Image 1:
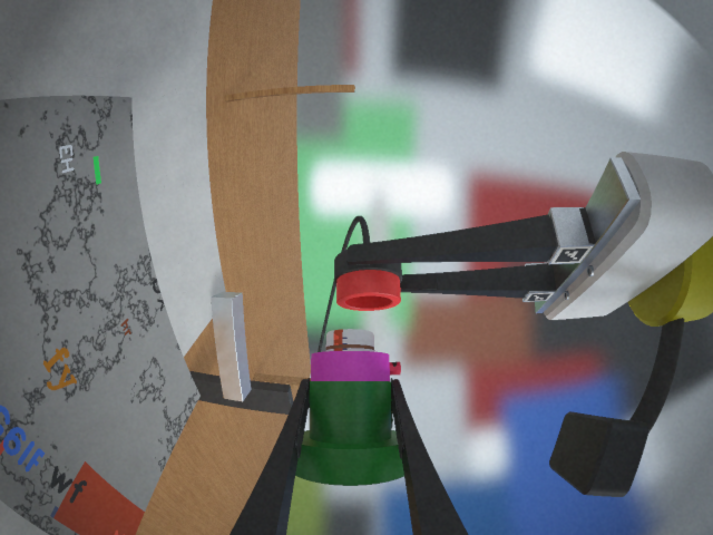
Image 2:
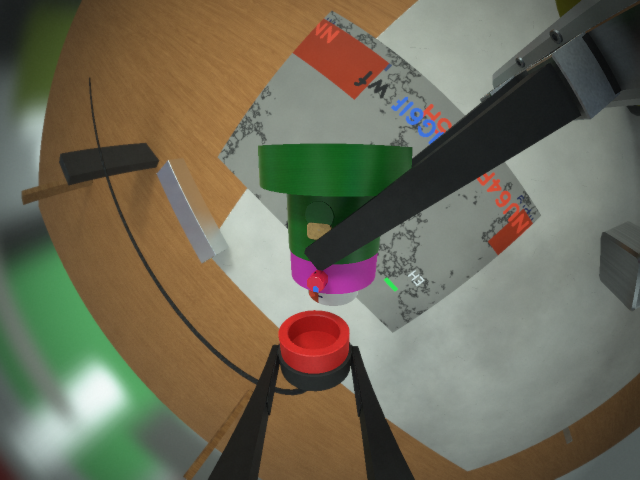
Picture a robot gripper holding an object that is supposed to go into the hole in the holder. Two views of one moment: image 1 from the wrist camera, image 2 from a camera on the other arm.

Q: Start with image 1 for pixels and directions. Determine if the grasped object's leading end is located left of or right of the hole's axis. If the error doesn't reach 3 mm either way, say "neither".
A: Left
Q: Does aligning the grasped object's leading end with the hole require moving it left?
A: No
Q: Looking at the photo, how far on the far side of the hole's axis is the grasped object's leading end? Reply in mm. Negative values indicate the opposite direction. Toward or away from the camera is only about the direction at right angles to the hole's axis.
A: -7
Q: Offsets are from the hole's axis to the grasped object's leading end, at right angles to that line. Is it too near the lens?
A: Yes
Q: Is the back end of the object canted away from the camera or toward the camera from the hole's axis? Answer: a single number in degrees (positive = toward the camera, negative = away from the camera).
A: +1
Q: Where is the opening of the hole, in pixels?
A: [368, 303]
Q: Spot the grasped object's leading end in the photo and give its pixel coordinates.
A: [350, 333]
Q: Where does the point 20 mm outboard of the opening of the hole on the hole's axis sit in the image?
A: [369, 341]
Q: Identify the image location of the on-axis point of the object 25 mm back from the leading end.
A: [350, 386]
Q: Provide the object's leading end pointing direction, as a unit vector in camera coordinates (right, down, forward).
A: [0.00, -0.91, 0.41]
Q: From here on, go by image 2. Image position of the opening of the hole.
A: [313, 330]
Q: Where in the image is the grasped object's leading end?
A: [333, 292]
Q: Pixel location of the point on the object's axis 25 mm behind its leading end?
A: [334, 240]
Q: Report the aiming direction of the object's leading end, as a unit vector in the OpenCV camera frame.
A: [0.00, 0.93, 0.36]
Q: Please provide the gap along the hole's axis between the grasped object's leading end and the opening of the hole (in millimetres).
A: 17 mm
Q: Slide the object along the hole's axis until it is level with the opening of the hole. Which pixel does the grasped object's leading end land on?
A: [332, 321]
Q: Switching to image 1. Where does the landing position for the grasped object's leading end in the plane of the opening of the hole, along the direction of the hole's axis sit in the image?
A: [350, 299]
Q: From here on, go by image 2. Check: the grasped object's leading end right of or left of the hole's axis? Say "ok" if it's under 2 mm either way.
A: Right
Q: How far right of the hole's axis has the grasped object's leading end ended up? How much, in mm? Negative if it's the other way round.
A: +9
